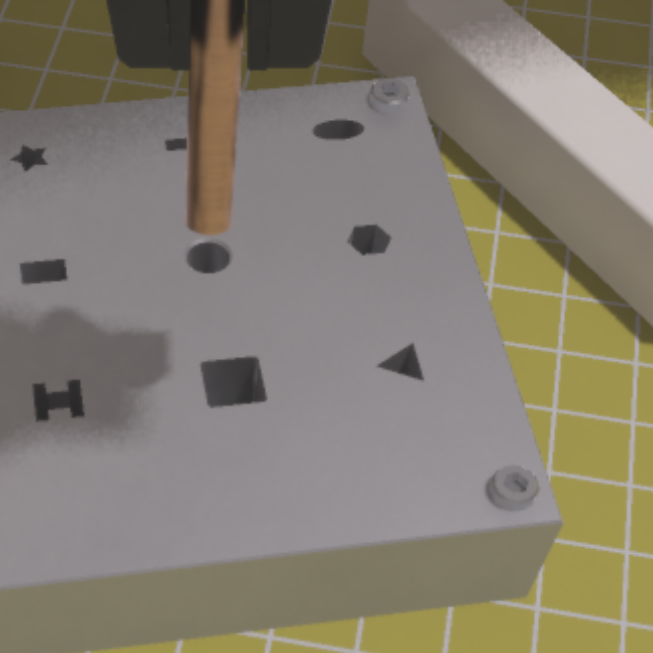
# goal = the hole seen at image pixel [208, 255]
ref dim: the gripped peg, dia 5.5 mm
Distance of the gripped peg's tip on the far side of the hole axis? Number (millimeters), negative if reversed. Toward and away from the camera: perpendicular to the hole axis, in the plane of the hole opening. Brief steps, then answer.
Tip at [208, 222], hole at [208, 255]
Gap along the axis ≈ 26.4 mm
Pushed straight in, it lands at [207, 380]
Its miss has a component of 124.8 px towards the camera
Scale that way ≈ 5.32 px/mm
Offset = 124.8 / 5.32 = 23.5 mm
Answer: -23.5

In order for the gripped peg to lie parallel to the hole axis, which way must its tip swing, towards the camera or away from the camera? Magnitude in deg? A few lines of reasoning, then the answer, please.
If it were straight, the gripped peg would be seen about 49° from end-on
It's seen about 60° from end-on
Its rear end leans 60 - 49 = 11° away from the camera, so its tip points towards the camera
Answer: away, 11 deg

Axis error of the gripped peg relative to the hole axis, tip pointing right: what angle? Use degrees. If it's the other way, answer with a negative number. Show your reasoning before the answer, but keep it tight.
Tip at [208, 222]
20 mm back along its center line: [216, 36]
If it were straight, that would be at [209, 58]
The difference has a component of 6.7 px right
At about 9.87 px/mm, that's 6.7 / 9.87 = 0.7 mm
Its rear end leans asin(0.7 / 20) = 2° that way, so its tip points left
Answer: -2

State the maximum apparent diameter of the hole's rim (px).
43 px

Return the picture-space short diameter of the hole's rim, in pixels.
31 px

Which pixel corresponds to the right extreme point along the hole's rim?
[229, 255]

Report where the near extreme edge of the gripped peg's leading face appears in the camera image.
[208, 235]

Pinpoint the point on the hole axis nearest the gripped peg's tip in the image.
[209, 87]
